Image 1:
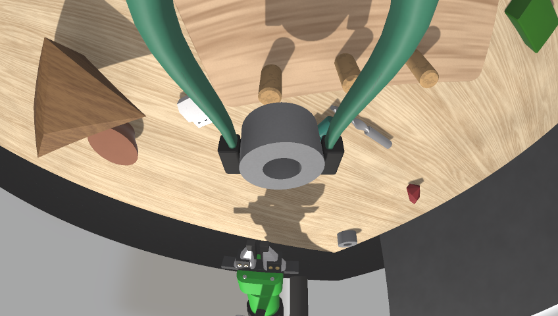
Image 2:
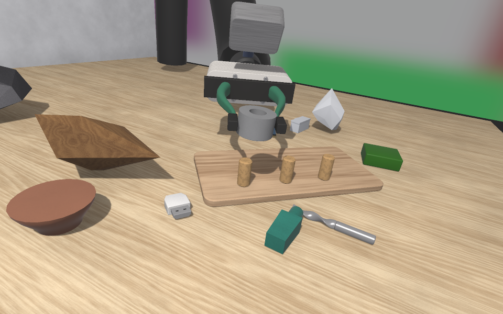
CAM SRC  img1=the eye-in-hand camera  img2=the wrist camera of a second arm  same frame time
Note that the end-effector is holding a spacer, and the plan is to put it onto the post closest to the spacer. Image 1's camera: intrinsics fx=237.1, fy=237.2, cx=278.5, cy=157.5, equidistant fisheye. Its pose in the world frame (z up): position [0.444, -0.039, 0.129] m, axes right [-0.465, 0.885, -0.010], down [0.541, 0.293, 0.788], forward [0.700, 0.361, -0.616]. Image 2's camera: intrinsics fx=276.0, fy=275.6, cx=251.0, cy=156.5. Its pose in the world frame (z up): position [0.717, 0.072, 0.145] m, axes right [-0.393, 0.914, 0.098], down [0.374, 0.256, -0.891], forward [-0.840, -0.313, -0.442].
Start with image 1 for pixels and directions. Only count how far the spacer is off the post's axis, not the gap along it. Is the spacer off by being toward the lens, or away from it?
Toward the lens, 2.6 mm.
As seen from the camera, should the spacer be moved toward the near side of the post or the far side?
far
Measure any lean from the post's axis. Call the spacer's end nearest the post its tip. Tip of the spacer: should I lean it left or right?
Right.
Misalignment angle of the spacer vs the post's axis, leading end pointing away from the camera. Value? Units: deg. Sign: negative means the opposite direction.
-2
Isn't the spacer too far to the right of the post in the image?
Yes
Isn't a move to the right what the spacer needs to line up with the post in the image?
No
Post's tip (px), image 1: (269, 98)
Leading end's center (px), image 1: (279, 130)
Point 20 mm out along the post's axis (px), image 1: (268, 125)
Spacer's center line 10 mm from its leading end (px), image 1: (280, 149)
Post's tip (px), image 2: (245, 160)
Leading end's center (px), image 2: (254, 133)
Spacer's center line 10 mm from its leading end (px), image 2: (256, 122)
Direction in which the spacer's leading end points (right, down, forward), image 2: [-0.16, 0.87, 0.47]
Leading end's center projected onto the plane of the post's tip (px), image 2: (251, 159)
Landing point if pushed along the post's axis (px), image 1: (280, 94)
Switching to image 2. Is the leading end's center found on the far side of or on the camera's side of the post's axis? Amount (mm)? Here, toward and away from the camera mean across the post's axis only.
3.0 mm to the far side
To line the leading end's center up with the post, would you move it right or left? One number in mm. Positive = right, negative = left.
-4.8
